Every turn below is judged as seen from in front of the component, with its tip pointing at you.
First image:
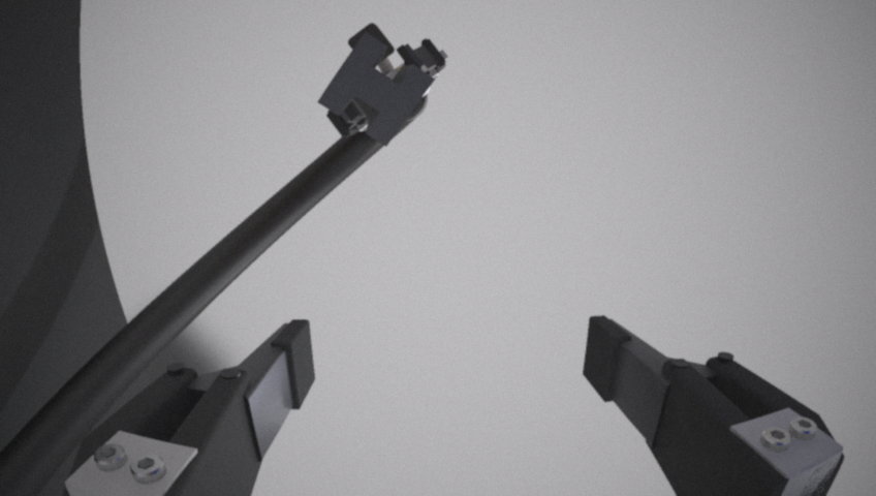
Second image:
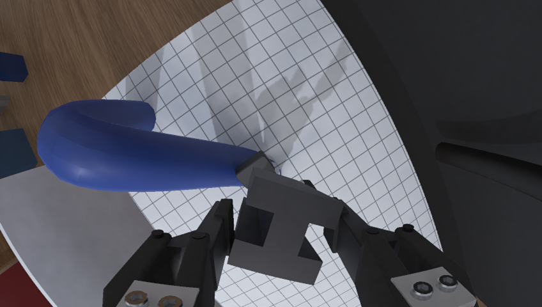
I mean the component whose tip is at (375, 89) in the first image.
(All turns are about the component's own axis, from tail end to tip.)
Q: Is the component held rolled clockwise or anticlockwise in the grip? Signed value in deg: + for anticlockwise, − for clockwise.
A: 18
